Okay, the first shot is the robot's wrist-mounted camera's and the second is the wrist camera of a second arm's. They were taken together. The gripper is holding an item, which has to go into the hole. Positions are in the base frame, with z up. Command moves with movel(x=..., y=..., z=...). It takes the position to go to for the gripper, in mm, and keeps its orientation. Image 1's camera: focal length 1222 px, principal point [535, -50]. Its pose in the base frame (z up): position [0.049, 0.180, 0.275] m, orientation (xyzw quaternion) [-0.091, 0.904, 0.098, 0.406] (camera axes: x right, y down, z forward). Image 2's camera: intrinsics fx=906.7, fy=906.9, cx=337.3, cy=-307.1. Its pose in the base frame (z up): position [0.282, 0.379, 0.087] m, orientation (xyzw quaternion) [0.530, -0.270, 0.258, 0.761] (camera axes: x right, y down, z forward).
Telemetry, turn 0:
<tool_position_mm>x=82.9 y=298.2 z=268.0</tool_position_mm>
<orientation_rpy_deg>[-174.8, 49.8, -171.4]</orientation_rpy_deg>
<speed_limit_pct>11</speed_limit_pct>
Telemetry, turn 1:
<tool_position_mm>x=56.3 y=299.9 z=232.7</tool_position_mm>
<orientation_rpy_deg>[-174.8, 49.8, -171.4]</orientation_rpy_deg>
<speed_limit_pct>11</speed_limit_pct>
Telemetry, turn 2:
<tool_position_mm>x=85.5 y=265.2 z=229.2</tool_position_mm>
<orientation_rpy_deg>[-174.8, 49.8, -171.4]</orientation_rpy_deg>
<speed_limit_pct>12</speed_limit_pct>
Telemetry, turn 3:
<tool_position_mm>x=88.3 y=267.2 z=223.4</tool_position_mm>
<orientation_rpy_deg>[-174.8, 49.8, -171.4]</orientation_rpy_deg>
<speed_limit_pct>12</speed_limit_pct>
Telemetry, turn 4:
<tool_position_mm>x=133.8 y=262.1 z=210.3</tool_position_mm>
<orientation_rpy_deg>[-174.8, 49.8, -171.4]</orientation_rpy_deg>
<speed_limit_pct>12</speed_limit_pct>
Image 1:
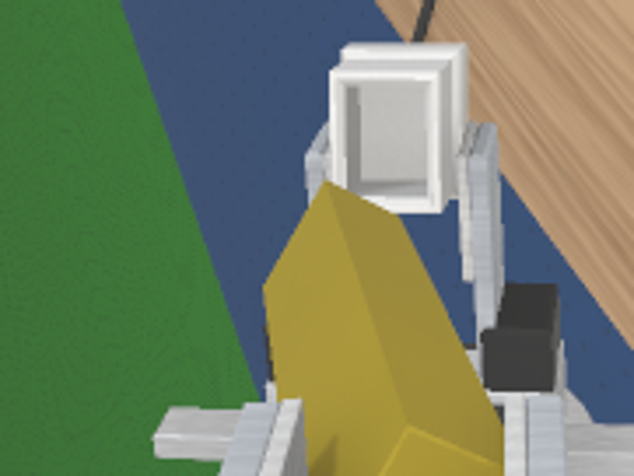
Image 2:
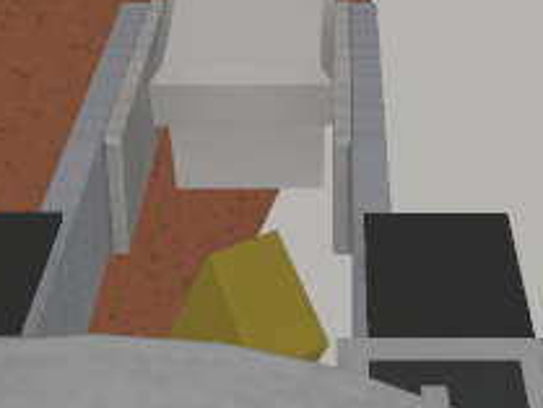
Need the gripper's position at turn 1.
x=56.3 y=299.9 z=232.7

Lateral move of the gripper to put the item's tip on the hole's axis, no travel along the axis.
movel(x=134.6, y=253.4, z=209.1)

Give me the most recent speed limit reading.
12%
